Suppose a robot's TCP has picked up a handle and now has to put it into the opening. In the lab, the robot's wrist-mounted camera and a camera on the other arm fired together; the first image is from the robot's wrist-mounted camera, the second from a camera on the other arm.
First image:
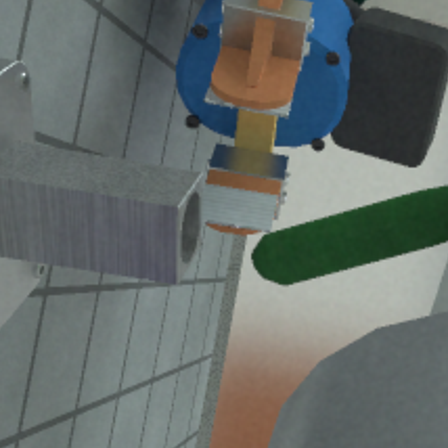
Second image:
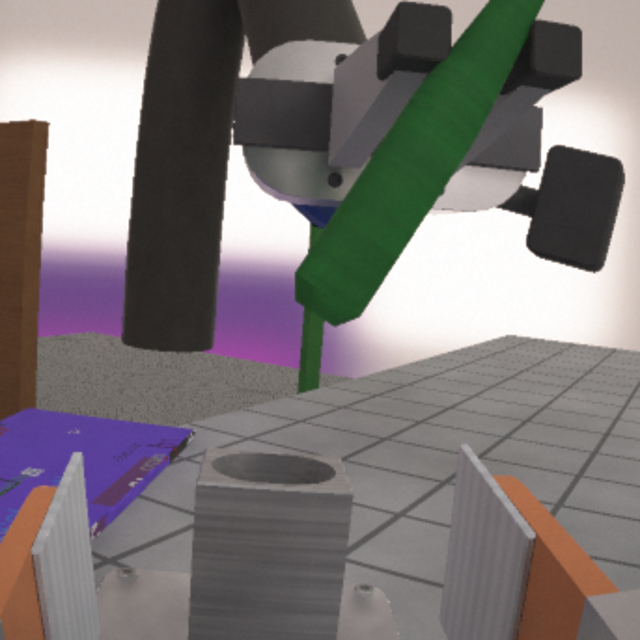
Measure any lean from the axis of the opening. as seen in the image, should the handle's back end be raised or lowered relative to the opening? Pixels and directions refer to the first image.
it should be lowered.
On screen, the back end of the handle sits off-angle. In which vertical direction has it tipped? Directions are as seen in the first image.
Up
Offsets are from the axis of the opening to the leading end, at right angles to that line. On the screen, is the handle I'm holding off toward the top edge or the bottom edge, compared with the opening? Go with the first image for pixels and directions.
bottom
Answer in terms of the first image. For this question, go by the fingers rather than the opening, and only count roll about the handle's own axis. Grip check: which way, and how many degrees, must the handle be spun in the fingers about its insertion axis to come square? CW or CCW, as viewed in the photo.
CW 21°
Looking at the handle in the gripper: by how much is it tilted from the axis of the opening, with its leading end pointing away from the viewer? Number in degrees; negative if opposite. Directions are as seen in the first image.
20
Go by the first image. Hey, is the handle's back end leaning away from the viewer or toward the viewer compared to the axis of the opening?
toward
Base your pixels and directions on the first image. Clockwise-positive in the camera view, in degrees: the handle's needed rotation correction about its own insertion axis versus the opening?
20°
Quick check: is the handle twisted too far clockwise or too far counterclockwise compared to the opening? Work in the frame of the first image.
counterclockwise
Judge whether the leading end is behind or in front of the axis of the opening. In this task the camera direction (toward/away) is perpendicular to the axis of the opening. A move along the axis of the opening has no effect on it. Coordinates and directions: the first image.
in front
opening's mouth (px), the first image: [191, 228]
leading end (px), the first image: [261, 264]
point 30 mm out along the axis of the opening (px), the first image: [307, 247]
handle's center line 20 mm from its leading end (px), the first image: [337, 243]
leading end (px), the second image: [314, 314]
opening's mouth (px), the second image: [274, 468]
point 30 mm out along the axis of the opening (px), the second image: [288, 275]
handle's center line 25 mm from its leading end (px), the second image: [392, 197]
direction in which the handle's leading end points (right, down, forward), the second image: [-0.55, 0.83, 0.05]
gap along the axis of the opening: 22.5 mm
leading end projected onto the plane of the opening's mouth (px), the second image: [304, 437]
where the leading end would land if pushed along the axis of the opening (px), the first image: [164, 248]
